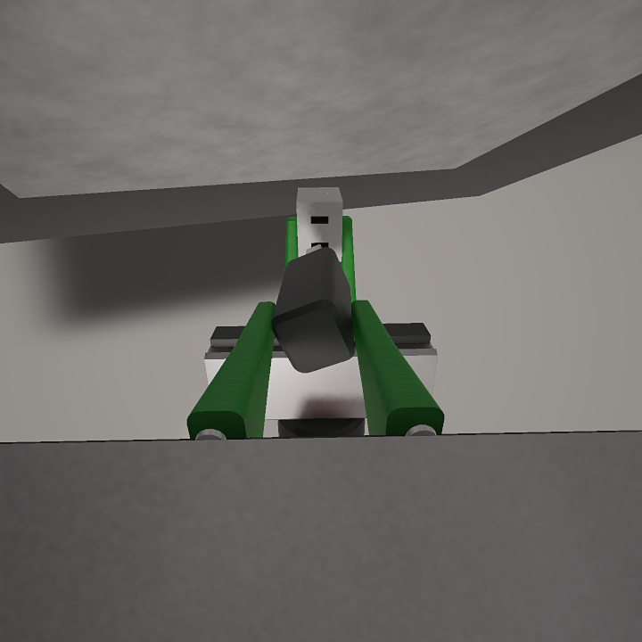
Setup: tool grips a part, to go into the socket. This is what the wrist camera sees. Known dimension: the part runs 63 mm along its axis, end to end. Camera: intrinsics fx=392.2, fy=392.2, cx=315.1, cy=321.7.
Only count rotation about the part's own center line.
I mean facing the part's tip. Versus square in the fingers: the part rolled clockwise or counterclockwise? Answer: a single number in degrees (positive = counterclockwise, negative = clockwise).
-23

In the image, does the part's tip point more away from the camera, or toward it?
away

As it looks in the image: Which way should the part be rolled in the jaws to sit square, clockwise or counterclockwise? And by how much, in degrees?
23 deg clockwise
